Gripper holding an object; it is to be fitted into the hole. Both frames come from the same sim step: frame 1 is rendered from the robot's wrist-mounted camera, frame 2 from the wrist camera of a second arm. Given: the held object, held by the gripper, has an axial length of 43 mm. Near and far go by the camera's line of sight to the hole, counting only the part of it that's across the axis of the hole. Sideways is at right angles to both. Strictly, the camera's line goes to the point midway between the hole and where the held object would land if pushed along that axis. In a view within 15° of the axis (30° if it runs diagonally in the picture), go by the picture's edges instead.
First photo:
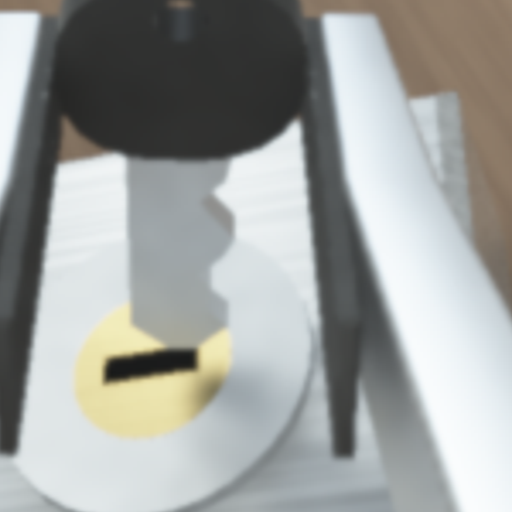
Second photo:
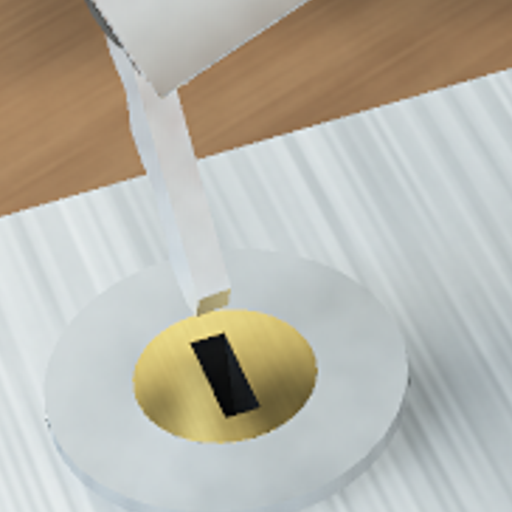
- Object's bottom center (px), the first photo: (182, 335)
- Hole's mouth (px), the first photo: (151, 364)
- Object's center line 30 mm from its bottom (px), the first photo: (181, 92)
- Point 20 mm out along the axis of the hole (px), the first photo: (75, 232)
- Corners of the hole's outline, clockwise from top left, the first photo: (103, 357), (200, 342), (200, 371), (102, 386)
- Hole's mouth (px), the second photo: (224, 375)
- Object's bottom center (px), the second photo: (207, 304)
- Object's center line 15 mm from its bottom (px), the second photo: (160, 136)
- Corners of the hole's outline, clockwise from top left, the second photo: (189, 343), (224, 332), (260, 408), (225, 418)
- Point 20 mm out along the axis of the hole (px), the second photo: (200, 186)
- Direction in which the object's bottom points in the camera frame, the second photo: [0.23, 0.80, 0.56]
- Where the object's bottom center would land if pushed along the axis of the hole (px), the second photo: (212, 340)
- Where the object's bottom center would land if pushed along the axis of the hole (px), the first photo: (195, 360)
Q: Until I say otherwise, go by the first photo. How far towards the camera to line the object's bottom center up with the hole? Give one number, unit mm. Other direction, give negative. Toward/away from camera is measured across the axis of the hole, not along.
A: -2.1
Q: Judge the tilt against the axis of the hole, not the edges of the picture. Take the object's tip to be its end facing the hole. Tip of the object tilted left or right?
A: Left
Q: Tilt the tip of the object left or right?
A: Right
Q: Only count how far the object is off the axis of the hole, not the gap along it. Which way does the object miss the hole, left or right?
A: right
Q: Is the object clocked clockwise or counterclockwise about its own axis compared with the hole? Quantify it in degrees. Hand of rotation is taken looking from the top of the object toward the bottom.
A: Counterclockwise, 1.5 degrees
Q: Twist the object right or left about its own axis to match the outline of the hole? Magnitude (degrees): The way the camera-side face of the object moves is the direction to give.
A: Left, 1.5 degrees
